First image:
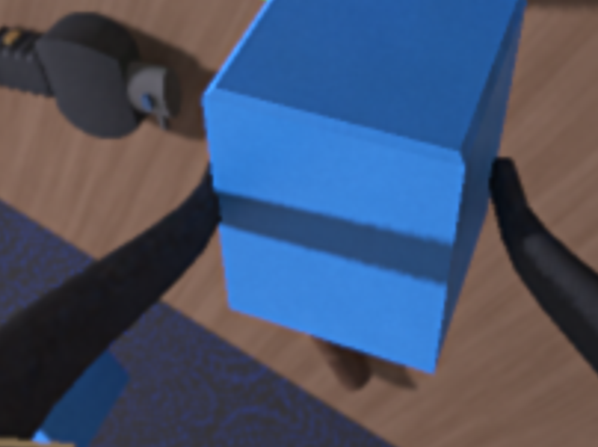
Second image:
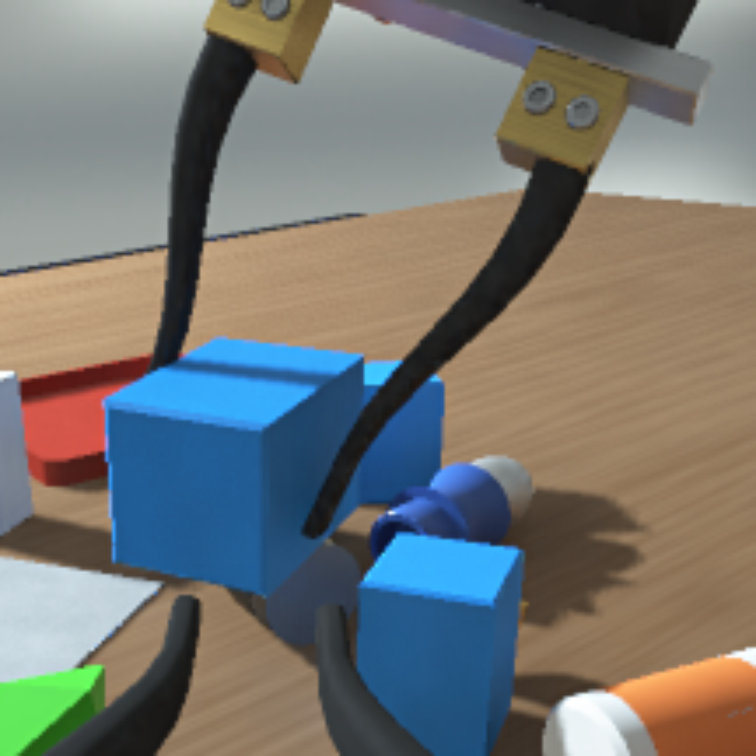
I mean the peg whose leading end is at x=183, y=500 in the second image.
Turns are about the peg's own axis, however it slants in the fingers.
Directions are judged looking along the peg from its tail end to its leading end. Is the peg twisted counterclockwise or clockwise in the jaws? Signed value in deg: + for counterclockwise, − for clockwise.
-17
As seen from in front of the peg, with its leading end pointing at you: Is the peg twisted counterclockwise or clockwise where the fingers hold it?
counterclockwise
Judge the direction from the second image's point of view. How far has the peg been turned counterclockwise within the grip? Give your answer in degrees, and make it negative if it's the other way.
17
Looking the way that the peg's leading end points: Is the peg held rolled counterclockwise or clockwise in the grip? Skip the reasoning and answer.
clockwise
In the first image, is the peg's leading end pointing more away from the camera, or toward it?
away
